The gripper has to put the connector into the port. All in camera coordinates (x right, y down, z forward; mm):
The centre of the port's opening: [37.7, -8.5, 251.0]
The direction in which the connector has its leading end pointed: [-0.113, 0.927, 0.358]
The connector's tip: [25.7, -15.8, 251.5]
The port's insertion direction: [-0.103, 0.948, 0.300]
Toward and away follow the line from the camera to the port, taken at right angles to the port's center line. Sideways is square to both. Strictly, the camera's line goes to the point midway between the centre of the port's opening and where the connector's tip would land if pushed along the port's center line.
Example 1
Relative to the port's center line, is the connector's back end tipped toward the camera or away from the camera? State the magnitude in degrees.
3° toward

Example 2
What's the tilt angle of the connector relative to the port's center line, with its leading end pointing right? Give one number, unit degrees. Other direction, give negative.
-1

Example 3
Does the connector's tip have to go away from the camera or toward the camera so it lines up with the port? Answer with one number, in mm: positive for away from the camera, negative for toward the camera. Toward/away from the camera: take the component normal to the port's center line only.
-0.7

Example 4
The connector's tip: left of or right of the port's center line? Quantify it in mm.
12.9 mm left
